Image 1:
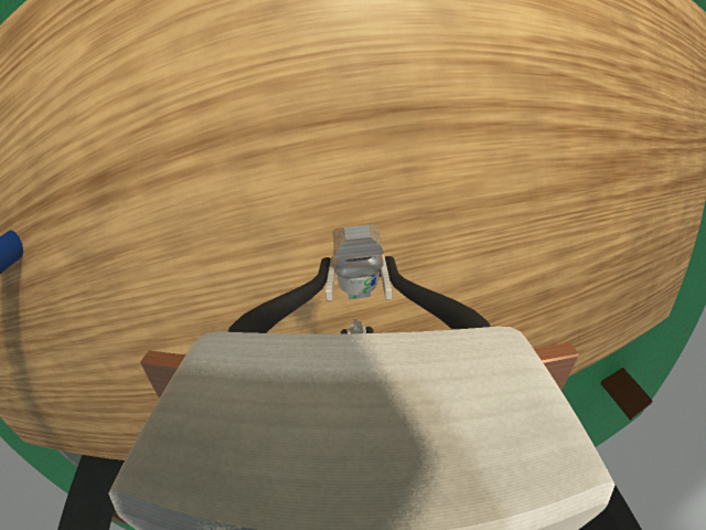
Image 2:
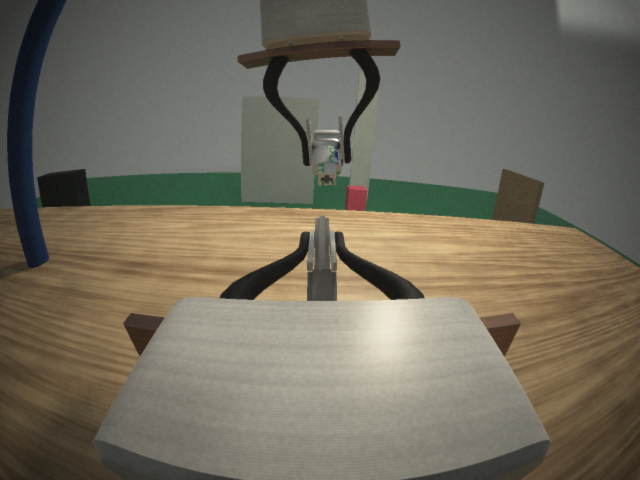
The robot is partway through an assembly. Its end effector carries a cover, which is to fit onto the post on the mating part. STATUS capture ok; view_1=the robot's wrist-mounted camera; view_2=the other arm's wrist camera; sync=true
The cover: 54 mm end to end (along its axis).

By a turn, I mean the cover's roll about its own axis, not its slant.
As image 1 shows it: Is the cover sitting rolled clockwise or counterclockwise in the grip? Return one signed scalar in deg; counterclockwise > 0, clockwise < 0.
+5.9
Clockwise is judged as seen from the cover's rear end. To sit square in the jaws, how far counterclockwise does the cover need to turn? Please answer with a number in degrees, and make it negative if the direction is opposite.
-5.9
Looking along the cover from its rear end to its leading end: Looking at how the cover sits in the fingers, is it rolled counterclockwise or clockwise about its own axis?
Counterclockwise
